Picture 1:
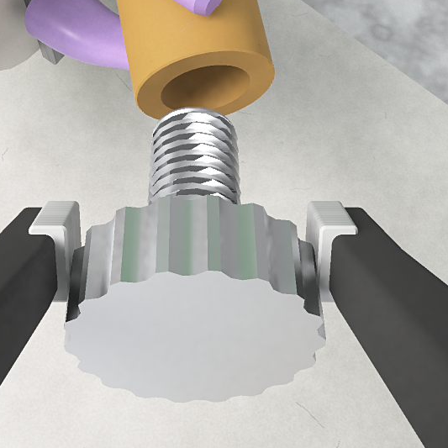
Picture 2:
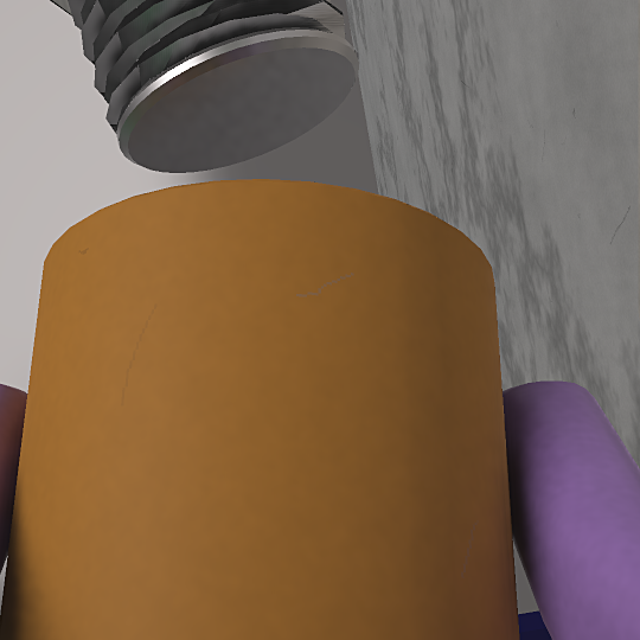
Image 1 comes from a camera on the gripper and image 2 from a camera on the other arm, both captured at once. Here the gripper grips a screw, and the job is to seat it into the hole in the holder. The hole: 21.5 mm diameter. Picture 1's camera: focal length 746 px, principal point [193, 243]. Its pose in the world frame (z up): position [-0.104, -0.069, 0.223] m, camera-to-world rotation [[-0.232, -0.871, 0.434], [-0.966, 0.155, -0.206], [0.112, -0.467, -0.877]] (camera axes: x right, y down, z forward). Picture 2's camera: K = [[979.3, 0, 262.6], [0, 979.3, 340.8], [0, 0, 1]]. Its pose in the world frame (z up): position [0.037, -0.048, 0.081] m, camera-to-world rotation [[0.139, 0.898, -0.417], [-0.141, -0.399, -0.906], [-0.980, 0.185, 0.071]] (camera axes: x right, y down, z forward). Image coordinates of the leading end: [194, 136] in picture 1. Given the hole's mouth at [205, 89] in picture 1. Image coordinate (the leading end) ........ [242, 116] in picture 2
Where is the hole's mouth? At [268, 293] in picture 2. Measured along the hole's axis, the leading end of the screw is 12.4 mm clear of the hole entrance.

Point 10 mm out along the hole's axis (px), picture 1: [213, 127]
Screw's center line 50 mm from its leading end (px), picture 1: [194, 325]
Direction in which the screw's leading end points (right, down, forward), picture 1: [0.00, -0.79, 0.61]
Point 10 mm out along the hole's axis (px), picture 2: [271, 180]
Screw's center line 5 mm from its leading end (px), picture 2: [221, 58]
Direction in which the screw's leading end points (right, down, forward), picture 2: [0.33, 0.93, -0.18]
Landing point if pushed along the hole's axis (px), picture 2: [236, 262]
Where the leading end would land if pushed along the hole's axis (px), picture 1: [184, 88]
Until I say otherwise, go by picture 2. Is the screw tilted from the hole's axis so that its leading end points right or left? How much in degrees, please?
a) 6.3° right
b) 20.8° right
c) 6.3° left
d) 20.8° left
b
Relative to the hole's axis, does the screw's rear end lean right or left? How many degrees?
Left, 20.8°
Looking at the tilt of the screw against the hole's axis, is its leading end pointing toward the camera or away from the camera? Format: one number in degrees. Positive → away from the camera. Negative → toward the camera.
+10.5
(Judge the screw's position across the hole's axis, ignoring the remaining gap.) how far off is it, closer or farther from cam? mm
closer, 5.1 mm
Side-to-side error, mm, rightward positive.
-2.4 mm
